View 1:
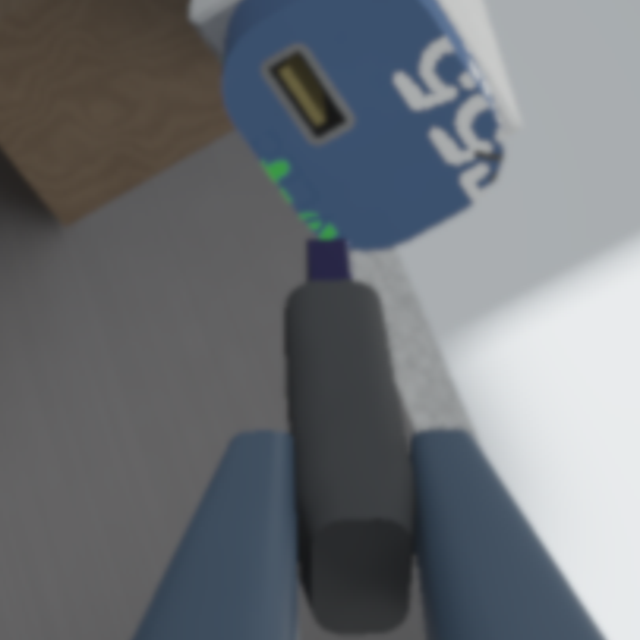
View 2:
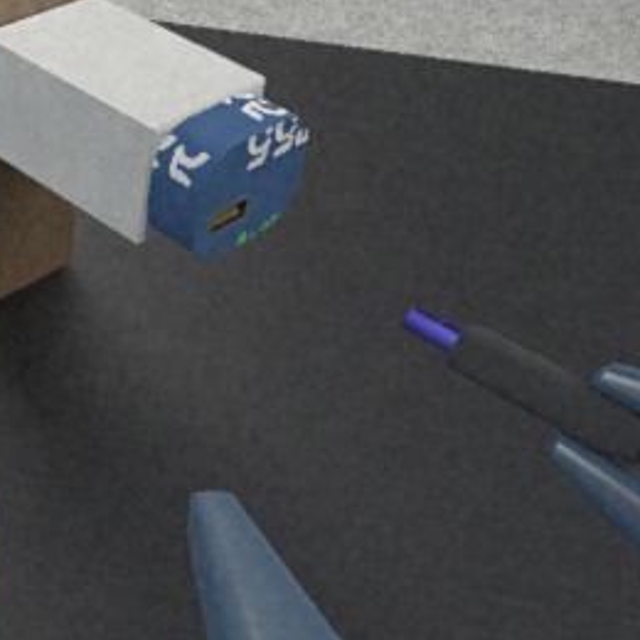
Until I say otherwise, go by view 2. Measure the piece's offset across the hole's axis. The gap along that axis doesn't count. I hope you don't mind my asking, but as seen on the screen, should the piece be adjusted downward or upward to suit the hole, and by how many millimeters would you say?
Downward, 1 mm
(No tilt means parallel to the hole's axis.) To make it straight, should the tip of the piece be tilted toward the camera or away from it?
The tip should be tilted 2° toward the camera.
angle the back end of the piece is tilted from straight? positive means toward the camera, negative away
+2°
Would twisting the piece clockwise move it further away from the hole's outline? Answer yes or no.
Yes
